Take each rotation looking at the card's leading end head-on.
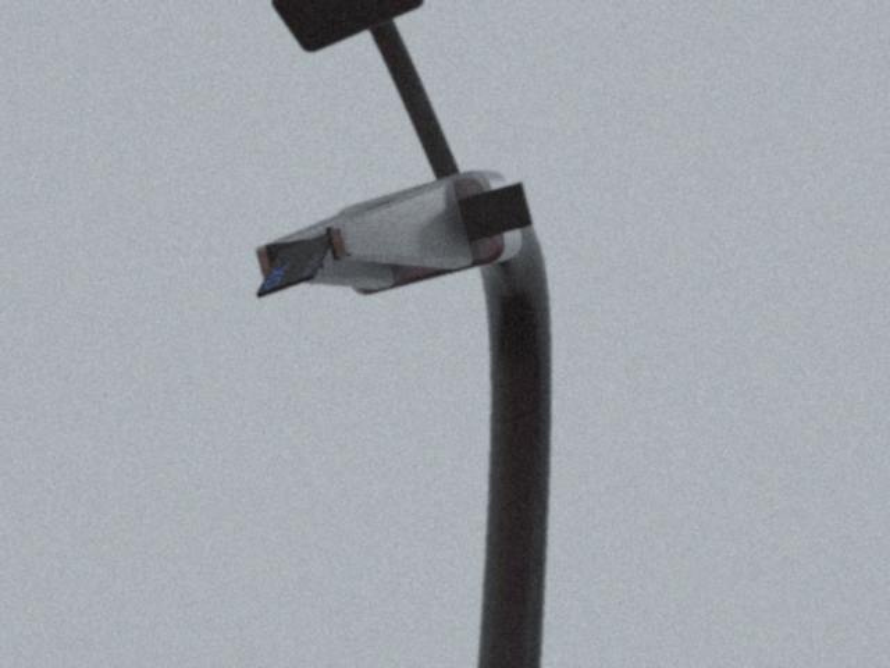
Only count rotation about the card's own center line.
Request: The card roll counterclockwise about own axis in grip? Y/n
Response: Yes

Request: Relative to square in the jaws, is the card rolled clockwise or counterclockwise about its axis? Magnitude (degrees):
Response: Counterclockwise, 4°
